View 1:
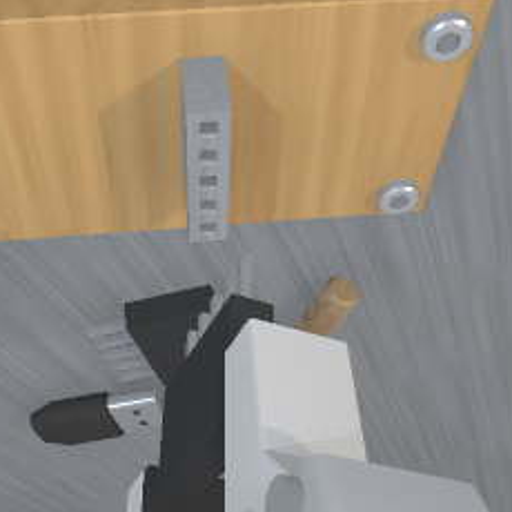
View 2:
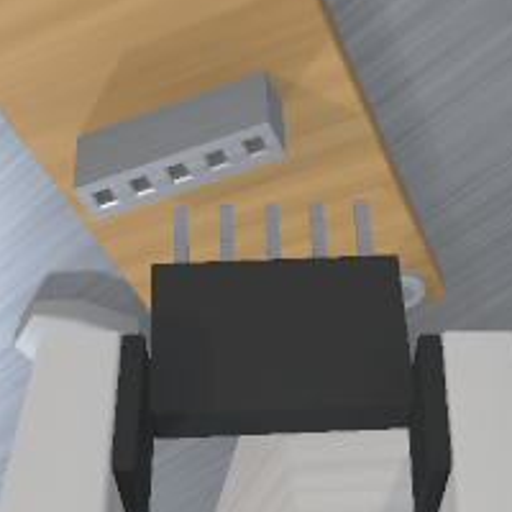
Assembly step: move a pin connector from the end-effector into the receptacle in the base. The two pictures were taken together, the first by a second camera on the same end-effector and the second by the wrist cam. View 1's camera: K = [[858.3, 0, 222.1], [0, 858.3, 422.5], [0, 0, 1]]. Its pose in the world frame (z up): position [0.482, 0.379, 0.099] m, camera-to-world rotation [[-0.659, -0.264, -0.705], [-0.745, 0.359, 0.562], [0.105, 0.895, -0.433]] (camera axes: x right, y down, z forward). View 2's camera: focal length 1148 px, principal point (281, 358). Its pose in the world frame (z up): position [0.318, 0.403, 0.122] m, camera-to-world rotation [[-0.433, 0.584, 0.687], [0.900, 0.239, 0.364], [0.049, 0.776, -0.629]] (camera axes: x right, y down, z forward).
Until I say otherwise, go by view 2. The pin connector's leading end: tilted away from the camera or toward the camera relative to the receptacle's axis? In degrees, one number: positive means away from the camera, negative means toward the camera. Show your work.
Leading end at (271, 207)
20 mm back along its center line: (279, 359)
If it were straight, that would be at (279, 342)
The difference has a component of 18.2 px away from the camera
At about 6.15 px/mm, that's 18.2 / 6.15 = 3.0 mm
Its rear end leans asin(3.0 / 20) = 9° that way, so its leading end points toward the camera
Answer: -9

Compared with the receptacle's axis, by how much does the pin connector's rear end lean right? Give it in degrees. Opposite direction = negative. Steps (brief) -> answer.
Leading end at (271, 207)
20 mm back along its center line: (279, 359)
If it were straight, that would be at (279, 342)
The difference has a component of 0.9 px right
At about 9.66 px/mm, that's 0.9 / 9.66 = 0.1 mm
Its rear end leans asin(0.1 / 20) = 0° that way
Answer: 0

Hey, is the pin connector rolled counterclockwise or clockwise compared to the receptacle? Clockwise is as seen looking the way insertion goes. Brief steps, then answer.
Across its leading end, its midline runs from (174, 211) to (367, 203)
Matched to the receptacle, that would run from (183, 232) to (362, 181)
So it's rolled about 22° clockwise
Answer: clockwise

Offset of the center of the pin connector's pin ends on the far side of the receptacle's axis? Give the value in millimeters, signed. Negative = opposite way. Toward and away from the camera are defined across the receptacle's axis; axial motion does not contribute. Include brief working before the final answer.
View 2: leading end at (271, 207), receptacle at (178, 173)
View 1: leading end at (217, 297), receptacle at (208, 183)
Let g be the gap along the axis, d the offset away from view 2's camera, and s the offset to the right in view 2
s ≈ 10.8 mm
In view 2 it looks 3.6 mm out along the axis: 0.67 g + 0.74 d - 0.04 s = 3.6
In view 1 it looks 16.4 mm out along the axis: 0.75 g - 0.31 d + 0.58 s = 16.4
Solving: g = 11.5 mm, d = -4.9 mm
Answer: -4.9
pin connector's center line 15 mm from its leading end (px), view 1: (213, 383)
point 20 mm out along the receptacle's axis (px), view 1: (223, 300)
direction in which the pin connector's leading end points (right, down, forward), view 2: [-0.05, -0.86, 0.51]
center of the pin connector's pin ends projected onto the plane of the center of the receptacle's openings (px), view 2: (266, 141)
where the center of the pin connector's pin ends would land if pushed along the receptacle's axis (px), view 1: (209, 235)
